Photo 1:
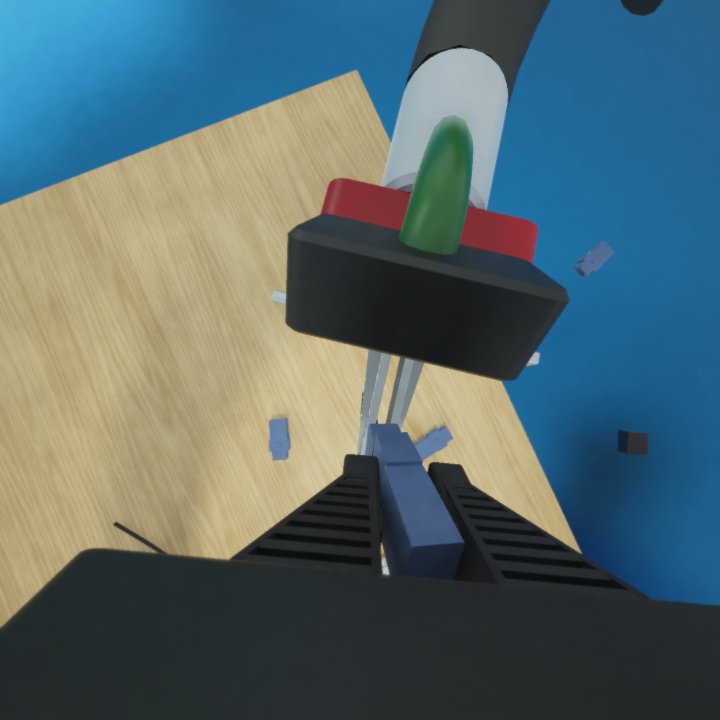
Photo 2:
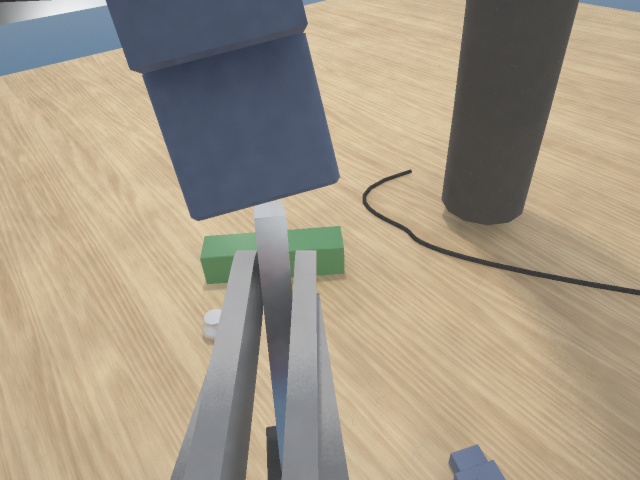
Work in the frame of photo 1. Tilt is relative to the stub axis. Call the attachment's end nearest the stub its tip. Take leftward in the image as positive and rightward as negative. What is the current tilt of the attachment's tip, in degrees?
10.1°
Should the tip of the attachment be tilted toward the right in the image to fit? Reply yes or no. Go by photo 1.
yes
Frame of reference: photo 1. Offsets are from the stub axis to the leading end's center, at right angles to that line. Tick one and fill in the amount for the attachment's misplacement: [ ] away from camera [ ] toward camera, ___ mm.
Toward camera, 36 mm
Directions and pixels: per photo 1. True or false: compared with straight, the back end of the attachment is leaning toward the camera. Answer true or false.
false
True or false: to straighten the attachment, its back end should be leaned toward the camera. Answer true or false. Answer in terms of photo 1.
true
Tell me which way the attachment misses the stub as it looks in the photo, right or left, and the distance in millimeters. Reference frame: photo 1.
Right, 5 millimeters
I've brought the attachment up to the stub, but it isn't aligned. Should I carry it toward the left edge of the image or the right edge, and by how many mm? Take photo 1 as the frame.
The left edge, 5 mm
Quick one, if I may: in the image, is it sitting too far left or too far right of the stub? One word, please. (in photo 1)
right
